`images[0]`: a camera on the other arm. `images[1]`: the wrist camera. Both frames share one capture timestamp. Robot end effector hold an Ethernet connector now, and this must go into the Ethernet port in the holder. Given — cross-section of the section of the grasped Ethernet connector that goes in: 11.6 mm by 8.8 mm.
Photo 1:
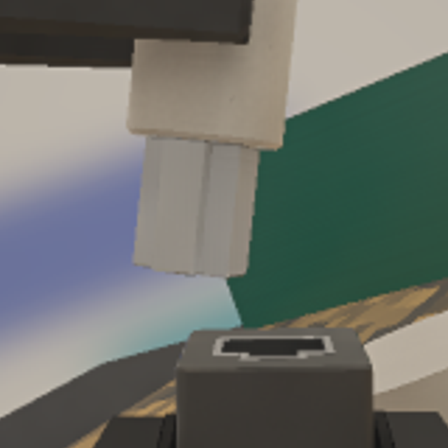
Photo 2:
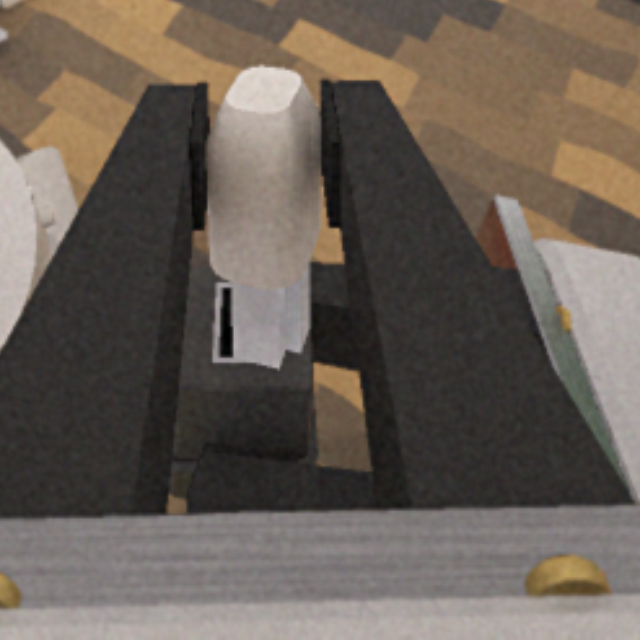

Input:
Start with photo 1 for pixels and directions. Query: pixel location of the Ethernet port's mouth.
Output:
x=273, y=345
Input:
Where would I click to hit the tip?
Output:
x=190, y=270
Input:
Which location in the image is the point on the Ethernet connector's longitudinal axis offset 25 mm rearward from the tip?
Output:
x=212, y=55
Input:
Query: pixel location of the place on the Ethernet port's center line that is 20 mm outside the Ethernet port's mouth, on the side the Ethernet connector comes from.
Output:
x=269, y=180
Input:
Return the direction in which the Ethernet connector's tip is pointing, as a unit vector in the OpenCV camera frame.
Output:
[-0.11, 0.99, 0.02]
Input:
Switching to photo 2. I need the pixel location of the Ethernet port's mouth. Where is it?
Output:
x=243, y=321
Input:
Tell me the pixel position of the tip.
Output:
x=268, y=331
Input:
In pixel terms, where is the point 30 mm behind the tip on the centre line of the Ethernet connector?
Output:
x=265, y=149
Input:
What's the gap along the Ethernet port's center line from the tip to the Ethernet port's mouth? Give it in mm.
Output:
9.8 mm
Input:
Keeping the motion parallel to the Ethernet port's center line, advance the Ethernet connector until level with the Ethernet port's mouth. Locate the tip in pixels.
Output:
x=266, y=378
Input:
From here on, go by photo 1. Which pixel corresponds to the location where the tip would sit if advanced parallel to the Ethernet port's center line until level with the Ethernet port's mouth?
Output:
x=192, y=354
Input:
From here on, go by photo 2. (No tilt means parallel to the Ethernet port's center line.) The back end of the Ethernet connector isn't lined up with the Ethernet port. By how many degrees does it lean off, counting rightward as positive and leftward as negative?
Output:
-3°
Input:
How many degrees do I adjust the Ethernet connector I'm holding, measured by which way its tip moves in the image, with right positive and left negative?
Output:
-3°
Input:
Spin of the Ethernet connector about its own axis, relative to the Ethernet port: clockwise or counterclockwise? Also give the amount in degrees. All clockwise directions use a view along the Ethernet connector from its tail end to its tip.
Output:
Clockwise, 18 degrees
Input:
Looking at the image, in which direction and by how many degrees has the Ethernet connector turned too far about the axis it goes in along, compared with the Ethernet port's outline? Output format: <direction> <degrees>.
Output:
clockwise 18
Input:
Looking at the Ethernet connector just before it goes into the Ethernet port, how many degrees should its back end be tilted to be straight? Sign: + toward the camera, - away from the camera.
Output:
+7°
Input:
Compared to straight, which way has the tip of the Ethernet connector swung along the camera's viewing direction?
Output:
Toward the camera
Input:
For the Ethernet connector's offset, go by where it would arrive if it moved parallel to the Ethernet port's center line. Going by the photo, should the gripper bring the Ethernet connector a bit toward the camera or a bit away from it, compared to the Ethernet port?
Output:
A bit away from the camera, 9.4 mm.
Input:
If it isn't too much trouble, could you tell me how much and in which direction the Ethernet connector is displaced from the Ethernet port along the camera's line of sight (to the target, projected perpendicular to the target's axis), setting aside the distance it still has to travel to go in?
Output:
9.4 mm toward the camera
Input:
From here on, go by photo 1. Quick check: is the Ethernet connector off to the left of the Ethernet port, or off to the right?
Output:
It's off to the left.
